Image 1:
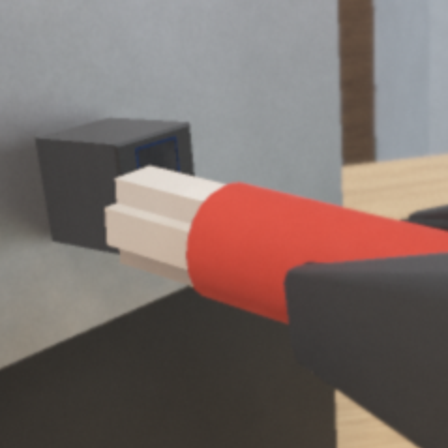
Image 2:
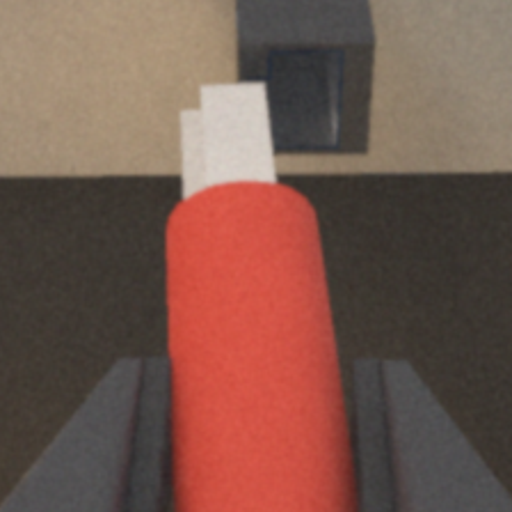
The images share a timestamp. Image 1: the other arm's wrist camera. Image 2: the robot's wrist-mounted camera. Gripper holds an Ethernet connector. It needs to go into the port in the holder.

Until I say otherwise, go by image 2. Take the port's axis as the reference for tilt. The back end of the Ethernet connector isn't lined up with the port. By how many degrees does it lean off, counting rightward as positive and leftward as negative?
+3°

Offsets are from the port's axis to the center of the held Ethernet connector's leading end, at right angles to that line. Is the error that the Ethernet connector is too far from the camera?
Yes

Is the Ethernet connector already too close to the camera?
No

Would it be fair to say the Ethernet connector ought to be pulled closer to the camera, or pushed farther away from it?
pulled

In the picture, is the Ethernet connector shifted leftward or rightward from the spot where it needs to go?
It's shifted leftward.

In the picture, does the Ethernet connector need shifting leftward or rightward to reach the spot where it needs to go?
It needs shifting rightward.

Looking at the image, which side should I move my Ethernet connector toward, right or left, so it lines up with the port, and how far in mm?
Right, 7.9 mm

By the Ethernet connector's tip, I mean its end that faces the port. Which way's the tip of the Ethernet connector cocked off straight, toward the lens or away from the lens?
Toward

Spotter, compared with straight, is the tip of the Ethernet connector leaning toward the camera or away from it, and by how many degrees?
Toward the camera, 7°

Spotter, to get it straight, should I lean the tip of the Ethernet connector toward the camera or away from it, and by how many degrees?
Away from the camera, 7°
